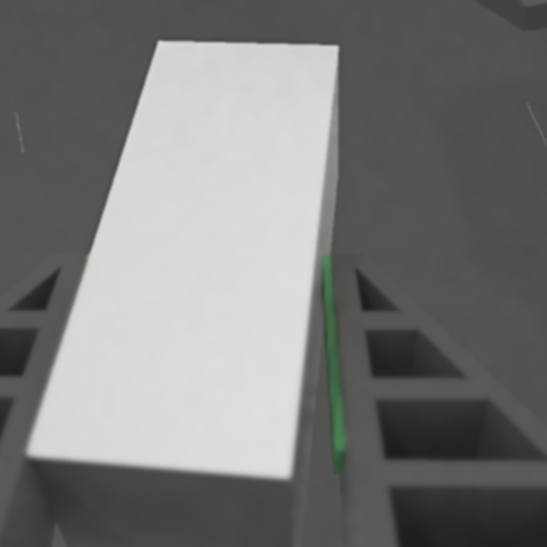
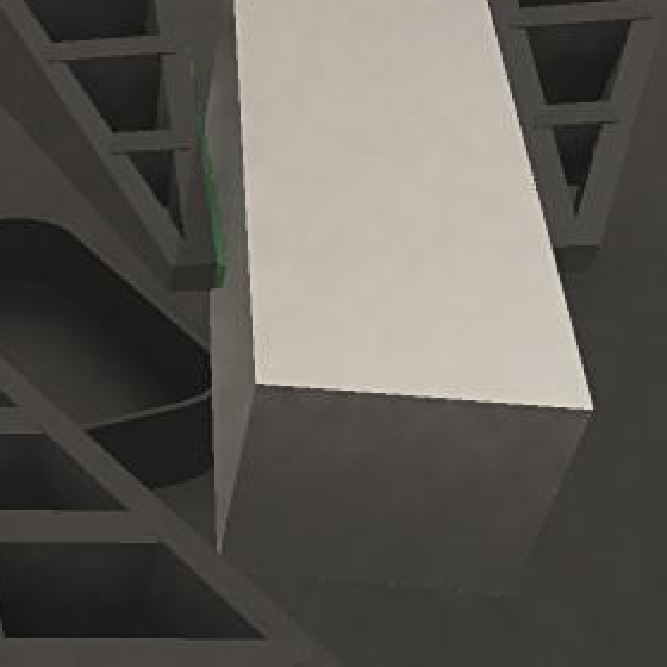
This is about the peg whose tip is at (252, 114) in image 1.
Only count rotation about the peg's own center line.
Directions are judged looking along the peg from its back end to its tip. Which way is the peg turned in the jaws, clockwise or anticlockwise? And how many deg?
3.0° anticlockwise
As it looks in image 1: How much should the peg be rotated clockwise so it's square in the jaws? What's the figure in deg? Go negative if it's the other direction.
3.0
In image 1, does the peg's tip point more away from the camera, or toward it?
away
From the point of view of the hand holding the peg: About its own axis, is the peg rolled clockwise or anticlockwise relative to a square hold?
anticlockwise
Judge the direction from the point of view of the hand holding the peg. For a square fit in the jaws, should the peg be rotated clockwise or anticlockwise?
clockwise
